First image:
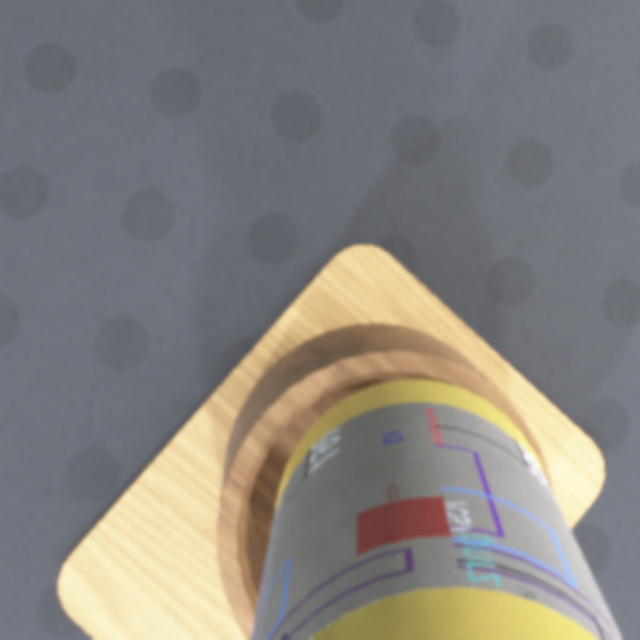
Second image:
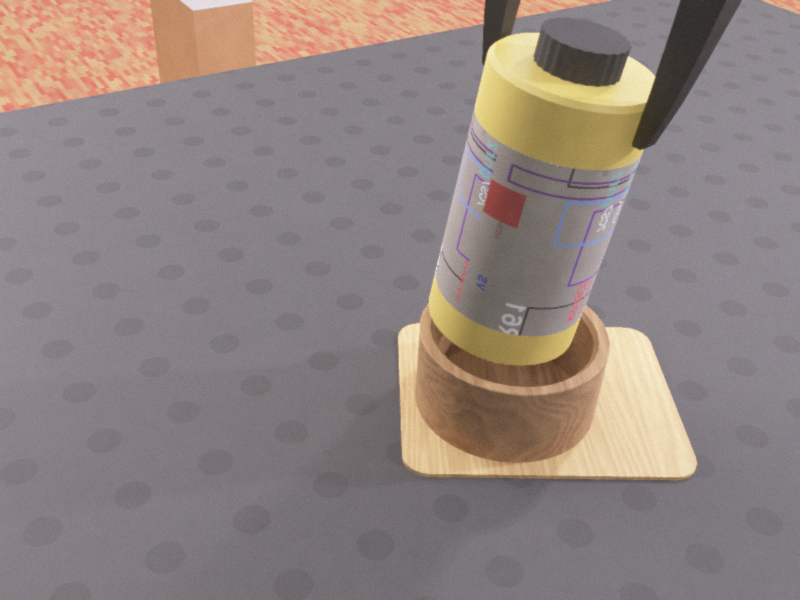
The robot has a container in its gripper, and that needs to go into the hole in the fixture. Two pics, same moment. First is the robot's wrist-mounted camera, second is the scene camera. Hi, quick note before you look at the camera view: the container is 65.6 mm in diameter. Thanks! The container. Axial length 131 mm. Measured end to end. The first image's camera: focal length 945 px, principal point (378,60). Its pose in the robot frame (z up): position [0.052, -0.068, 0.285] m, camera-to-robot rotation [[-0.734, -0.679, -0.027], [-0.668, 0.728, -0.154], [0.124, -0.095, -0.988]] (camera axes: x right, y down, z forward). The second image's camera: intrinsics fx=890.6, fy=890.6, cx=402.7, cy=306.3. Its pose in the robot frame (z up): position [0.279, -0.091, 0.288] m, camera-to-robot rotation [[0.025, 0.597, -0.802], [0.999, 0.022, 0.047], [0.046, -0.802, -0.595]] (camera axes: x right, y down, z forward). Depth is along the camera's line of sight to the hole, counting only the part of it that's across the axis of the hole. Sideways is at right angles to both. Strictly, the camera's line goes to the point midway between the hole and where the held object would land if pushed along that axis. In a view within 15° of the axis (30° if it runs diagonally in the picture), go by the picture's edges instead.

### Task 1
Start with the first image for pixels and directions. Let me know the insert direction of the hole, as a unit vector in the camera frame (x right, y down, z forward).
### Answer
[-0.12, 0.10, 0.99]
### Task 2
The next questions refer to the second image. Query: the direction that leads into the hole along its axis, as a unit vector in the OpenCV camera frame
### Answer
[-0.05, 0.80, 0.60]
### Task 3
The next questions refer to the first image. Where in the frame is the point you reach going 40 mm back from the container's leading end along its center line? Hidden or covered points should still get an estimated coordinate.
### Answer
(424,605)
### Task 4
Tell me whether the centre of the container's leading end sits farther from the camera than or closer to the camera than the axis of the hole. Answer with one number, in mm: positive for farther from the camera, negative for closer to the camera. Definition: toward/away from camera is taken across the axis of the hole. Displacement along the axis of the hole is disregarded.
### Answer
-3.9
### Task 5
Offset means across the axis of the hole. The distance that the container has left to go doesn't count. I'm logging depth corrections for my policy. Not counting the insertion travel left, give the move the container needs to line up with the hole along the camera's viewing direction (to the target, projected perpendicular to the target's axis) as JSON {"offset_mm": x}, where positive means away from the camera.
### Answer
{"offset_mm": 3.9}
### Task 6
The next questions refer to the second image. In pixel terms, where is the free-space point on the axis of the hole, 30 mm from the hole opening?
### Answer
(522,276)
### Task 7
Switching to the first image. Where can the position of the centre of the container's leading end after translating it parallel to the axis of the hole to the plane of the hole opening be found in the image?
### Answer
(407,502)
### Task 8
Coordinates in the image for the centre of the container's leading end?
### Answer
(412,513)
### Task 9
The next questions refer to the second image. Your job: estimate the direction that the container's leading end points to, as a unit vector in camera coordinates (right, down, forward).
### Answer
[-0.17, 0.78, 0.60]
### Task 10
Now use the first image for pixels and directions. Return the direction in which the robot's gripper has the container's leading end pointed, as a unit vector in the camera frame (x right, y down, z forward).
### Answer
[-0.02, 0.02, 1.00]
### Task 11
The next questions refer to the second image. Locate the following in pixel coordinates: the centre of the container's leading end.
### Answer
(500,318)
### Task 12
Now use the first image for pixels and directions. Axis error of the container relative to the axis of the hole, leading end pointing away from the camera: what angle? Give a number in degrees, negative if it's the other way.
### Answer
-2
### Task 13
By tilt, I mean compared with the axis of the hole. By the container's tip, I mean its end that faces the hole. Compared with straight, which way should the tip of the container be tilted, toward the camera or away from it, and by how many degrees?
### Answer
Away from the camera, 2°
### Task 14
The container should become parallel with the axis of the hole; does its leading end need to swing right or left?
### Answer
Left
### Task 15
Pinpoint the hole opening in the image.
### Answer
(390,528)
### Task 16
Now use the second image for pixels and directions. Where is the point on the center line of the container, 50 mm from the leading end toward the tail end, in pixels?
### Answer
(528,225)
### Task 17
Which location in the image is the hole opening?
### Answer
(514,330)
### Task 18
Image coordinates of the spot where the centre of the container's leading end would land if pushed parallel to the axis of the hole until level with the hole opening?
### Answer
(498,331)
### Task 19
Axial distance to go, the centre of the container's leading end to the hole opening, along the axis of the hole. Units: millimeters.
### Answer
7.3 mm
